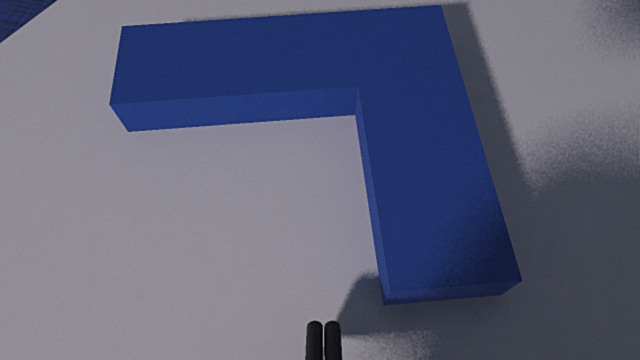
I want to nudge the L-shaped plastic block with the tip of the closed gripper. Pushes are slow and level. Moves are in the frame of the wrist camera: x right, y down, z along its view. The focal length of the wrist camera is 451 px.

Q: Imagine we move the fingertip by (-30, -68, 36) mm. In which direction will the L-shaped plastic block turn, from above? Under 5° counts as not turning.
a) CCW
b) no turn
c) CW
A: c

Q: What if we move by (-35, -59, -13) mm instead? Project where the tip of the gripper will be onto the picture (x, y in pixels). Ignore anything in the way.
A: (134, 38)
